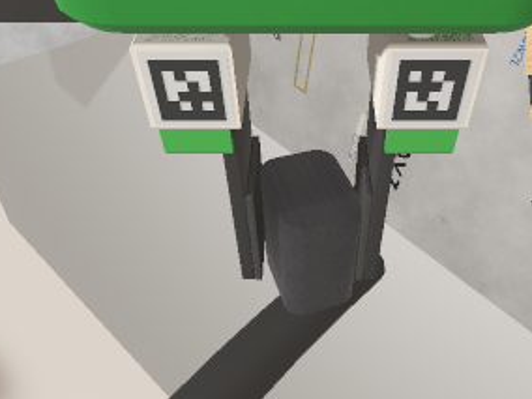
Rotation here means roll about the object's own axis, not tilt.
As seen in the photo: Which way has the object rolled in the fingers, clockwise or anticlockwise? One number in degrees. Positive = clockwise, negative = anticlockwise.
-19

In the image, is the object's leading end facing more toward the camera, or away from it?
away

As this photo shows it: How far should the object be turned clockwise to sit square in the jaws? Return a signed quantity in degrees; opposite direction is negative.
19
